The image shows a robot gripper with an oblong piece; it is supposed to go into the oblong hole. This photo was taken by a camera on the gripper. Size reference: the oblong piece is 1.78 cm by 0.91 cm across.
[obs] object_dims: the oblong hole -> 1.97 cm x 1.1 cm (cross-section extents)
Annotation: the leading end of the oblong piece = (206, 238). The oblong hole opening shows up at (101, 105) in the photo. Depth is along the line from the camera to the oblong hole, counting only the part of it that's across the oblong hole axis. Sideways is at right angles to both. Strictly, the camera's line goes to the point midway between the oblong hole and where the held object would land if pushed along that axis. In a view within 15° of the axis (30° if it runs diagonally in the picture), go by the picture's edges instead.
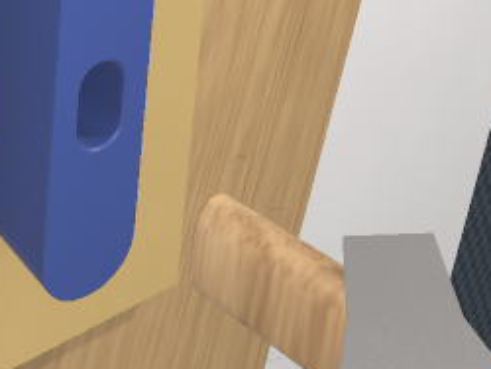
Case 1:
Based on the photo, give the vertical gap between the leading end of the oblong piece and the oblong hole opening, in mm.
40

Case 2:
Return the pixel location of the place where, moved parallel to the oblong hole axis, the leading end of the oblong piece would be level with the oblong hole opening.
(91, 142)

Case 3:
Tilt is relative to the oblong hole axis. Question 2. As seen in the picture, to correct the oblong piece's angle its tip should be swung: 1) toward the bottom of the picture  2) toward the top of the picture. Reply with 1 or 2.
2

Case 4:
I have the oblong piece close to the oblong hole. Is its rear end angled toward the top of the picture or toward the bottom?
Top

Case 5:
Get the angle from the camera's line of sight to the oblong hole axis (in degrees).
42

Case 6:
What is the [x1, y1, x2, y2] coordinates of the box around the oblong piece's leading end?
[189, 196, 222, 280]

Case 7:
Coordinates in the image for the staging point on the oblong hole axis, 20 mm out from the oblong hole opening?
(155, 146)

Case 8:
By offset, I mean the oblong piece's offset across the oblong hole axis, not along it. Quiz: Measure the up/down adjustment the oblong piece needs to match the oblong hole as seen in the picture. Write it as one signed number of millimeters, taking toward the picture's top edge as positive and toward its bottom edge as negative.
+7 mm

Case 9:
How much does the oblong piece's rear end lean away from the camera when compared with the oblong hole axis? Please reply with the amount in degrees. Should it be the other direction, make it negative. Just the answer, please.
6

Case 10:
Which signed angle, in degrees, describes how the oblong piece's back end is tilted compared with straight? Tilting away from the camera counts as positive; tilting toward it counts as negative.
+6°
